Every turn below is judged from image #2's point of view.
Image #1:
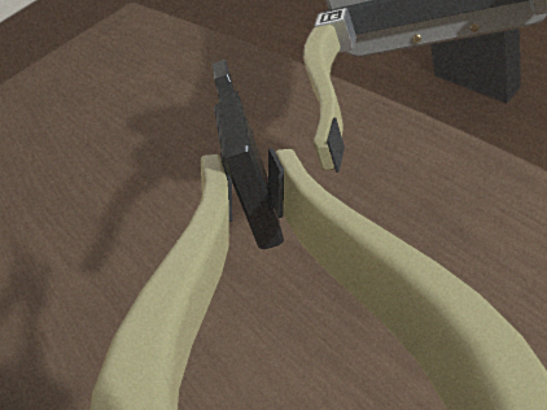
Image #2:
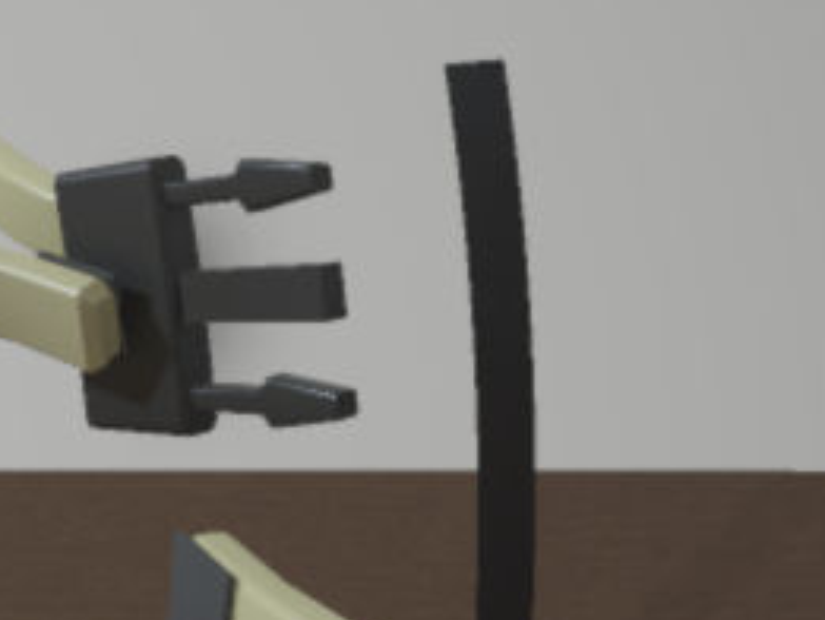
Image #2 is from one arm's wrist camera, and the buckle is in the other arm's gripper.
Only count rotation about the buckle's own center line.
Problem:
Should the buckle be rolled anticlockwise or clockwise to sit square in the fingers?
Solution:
anticlockwise

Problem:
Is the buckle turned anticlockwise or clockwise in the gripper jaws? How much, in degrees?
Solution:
clockwise, 17.7°
